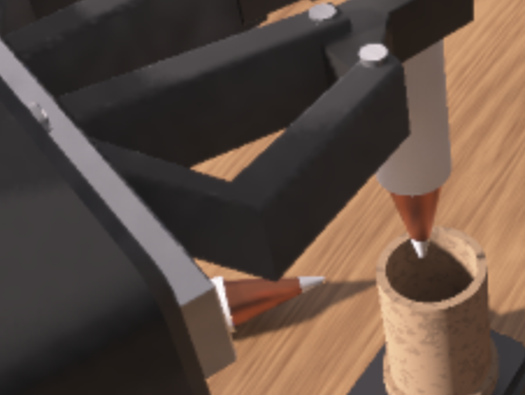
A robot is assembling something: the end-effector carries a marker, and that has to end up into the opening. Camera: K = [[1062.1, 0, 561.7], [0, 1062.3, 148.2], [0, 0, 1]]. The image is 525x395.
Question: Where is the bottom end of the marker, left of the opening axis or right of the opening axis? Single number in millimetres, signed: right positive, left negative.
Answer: -2.0

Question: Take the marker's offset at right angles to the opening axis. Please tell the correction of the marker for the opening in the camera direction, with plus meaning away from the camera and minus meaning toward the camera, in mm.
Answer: +1.4 mm

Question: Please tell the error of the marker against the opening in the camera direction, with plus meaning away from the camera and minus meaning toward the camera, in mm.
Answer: -1.4 mm
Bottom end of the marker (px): (422, 254)
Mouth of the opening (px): (431, 266)
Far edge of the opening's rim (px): (428, 233)
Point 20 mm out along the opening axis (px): (426, 212)
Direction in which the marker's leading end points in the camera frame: [-0.02, 0.73, 0.68]
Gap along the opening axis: 6.7 mm
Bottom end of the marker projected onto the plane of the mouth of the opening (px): (424, 271)
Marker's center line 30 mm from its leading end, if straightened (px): (413, 167)
